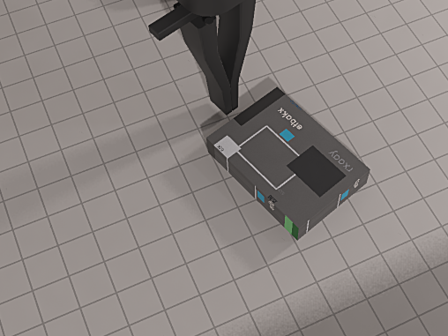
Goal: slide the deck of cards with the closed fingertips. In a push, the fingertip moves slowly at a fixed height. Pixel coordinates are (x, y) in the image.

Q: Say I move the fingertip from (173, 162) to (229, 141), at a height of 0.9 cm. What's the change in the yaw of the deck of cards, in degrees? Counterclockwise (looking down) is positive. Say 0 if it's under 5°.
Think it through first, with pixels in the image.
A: In the image, it goes mostly right.
The center of mass is at (286, 160).
The push's line passes above the center of mass.
Pushing right, above the center of mass, turns it clockwise.
Answer: -15
